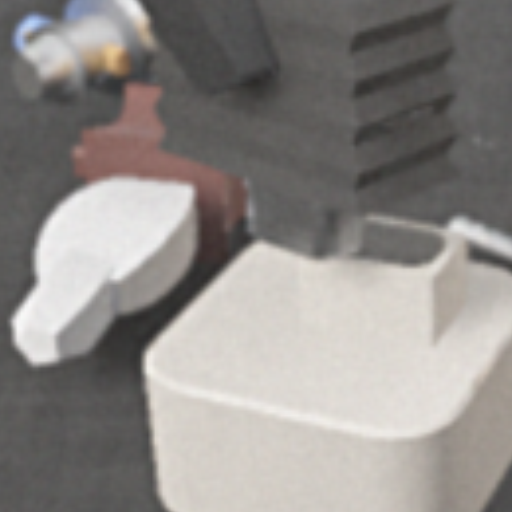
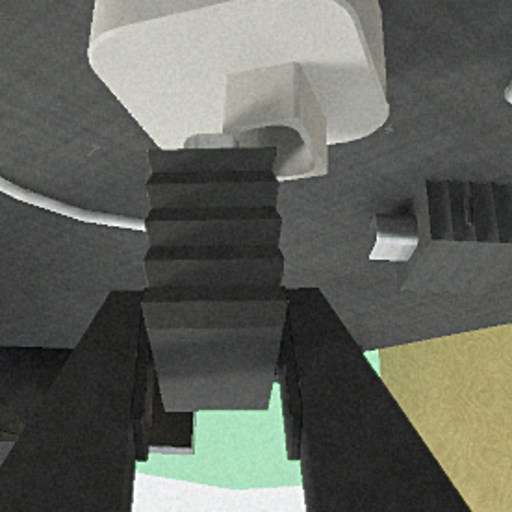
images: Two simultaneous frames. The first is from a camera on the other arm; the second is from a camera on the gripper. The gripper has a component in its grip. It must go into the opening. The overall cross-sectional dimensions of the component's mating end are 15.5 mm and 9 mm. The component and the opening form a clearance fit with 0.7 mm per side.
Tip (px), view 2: (211, 159)
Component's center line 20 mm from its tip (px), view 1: (299, 92)
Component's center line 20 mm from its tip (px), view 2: (213, 271)
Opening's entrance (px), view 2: (276, 152)
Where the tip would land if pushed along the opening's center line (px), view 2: (212, 141)
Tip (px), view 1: (307, 240)
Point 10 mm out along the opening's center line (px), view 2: (276, 206)
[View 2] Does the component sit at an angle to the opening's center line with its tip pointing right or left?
Left
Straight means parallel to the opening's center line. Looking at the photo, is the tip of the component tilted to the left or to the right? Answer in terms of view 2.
To the left.
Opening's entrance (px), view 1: (383, 242)
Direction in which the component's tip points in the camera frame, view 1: [0.03, 0.92, 0.39]
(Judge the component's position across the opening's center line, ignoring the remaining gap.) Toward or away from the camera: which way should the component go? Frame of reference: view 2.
Away from the camera
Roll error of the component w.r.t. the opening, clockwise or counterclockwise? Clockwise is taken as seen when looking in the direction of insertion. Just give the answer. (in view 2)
Clockwise
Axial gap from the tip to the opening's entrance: 3.5 mm
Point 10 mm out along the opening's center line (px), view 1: (381, 174)
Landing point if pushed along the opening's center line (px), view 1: (308, 263)
